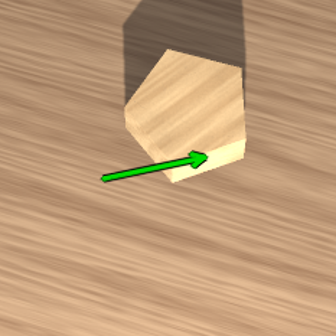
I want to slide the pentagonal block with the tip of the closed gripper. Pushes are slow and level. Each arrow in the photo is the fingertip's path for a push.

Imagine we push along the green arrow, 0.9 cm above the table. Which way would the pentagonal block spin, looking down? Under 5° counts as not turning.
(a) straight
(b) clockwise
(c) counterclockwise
c
